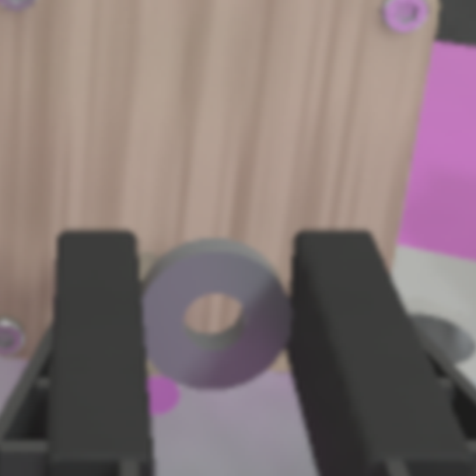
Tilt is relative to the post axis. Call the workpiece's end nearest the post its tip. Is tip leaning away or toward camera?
away

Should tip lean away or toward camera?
toward

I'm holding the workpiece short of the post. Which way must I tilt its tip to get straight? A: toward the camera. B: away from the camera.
A

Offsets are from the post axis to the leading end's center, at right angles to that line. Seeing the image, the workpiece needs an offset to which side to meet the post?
The left

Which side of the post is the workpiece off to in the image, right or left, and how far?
Right, 8 mm

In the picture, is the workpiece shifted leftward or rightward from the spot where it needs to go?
It's shifted rightward.

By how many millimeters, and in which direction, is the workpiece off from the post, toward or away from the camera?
16 mm toward the camera

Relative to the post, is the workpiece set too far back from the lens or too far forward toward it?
Too far forward toward the lens, 16 mm.
